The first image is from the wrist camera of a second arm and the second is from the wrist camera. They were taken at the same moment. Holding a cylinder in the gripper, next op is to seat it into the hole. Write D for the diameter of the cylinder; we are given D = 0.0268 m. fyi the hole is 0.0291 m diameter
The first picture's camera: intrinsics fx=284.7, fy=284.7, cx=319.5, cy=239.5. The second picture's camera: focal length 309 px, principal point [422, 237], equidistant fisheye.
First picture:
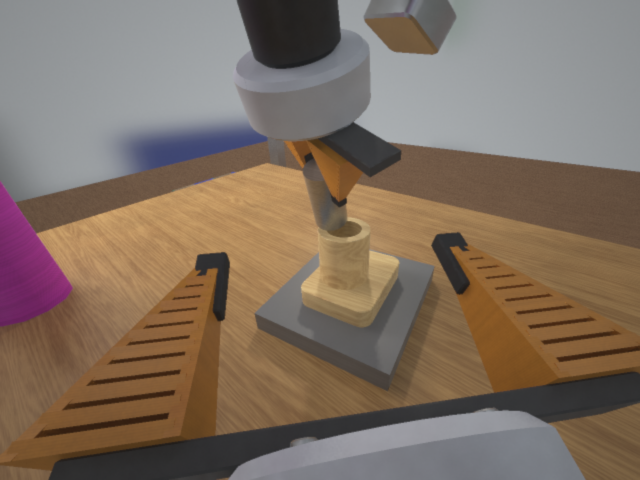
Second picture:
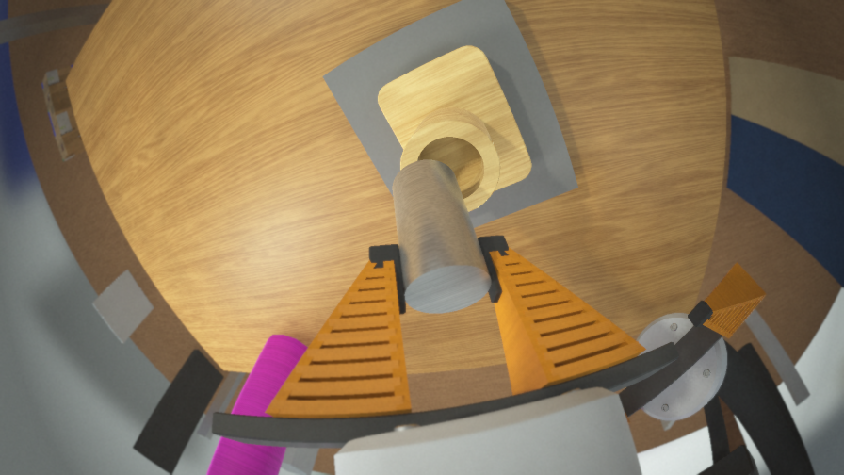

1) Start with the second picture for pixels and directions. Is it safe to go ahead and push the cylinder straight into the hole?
Not yet. Tilt the cylinder's rear end 16.0° to the left and 15.1° toward the viewer, pivoting on its leading end. Move the cylinder 9.2 mm to the right and 6.8 mm toward the viewer. Then guide it straight in.

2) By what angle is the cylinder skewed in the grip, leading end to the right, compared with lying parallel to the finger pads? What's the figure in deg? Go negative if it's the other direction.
0.0

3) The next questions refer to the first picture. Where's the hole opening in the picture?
[343, 228]

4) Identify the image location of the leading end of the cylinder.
[331, 218]

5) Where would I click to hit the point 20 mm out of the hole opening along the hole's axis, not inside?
[343, 206]

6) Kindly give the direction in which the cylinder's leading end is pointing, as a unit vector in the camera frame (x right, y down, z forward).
[0.16, 0.61, 0.77]

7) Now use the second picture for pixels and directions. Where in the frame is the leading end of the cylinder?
[424, 186]

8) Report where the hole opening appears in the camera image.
[450, 170]

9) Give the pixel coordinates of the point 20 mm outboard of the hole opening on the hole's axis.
[448, 187]

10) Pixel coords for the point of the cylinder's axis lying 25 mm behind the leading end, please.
[434, 230]

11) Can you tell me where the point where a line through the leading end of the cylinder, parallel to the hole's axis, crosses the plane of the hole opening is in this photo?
[426, 180]

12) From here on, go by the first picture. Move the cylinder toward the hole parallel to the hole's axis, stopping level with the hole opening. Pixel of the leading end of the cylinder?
[331, 225]

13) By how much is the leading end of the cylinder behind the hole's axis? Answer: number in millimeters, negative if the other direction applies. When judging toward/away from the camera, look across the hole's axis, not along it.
5.2

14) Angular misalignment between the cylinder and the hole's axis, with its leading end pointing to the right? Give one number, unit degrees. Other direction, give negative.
5.9

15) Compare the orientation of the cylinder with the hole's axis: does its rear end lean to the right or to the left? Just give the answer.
Left
